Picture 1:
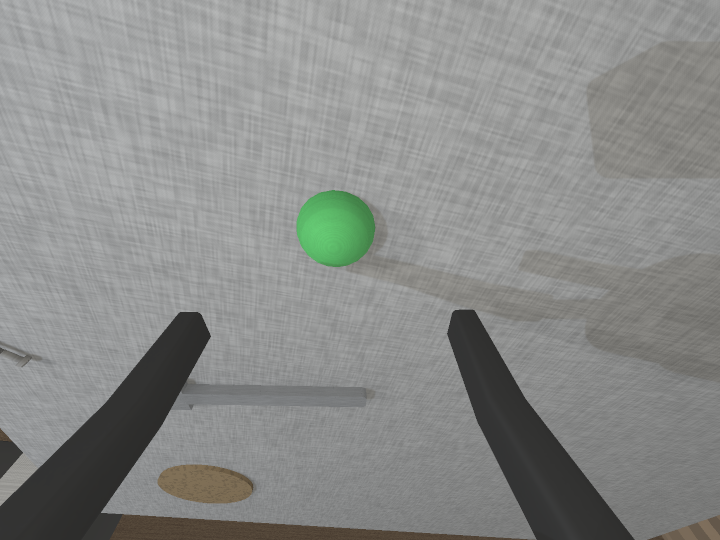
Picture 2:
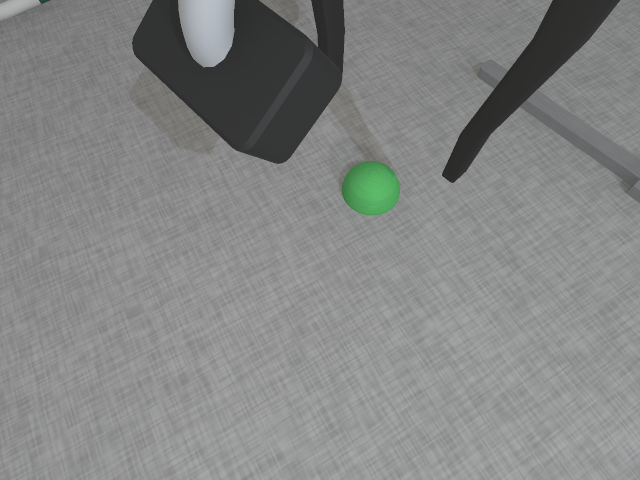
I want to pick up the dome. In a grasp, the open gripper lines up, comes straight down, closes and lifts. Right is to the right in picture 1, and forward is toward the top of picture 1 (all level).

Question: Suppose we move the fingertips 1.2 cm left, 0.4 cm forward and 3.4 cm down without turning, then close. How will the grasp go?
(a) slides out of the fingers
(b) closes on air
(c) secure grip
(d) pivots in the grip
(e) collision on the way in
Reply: b

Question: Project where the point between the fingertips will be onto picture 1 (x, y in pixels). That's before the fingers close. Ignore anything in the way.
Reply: [304, 257]
